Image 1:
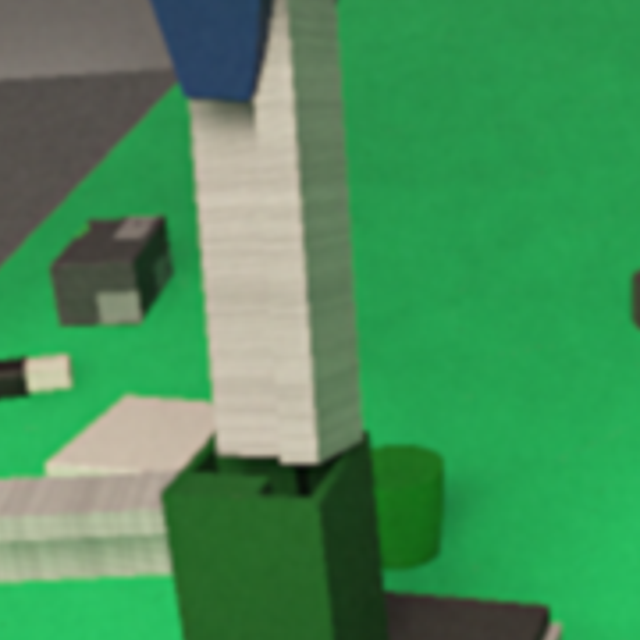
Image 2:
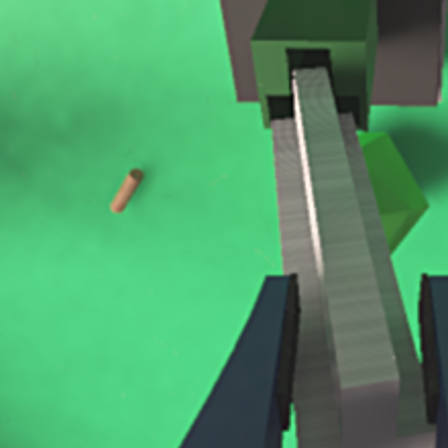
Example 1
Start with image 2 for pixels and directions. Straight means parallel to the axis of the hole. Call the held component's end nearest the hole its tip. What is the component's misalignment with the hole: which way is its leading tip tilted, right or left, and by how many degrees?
Left, 13 degrees

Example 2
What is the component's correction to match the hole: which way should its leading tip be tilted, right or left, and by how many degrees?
Right, 13 degrees

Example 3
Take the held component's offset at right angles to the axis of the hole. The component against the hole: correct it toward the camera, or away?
toward the camera

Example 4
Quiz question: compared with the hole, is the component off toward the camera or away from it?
Away from it

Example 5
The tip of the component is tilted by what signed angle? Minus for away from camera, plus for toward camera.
-7°

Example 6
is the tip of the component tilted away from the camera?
yes

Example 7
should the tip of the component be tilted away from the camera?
no
